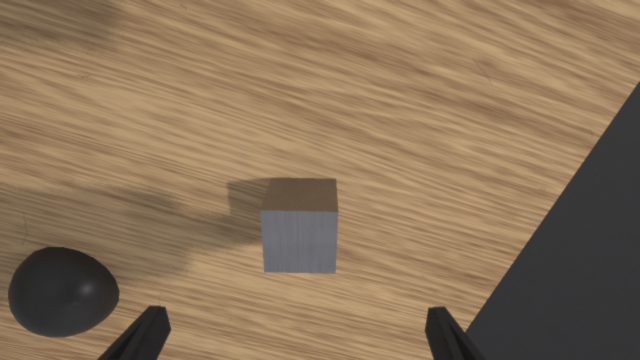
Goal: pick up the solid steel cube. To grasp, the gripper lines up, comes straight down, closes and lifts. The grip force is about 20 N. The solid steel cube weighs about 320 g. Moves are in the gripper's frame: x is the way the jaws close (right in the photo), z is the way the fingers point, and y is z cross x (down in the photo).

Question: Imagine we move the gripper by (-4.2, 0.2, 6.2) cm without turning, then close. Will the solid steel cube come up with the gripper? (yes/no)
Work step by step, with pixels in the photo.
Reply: Open fingertips: (135, 226) and (311, 226)
Their height above the table: 1.5 cm
Way in: a finger hits the solid steel cube at (311, 257).
Answer: no

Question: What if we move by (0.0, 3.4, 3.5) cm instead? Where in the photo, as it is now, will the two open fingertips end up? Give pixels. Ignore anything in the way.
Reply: (210, 314) and (398, 314)

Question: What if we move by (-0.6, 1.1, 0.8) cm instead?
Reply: (166, 322) and (401, 323)
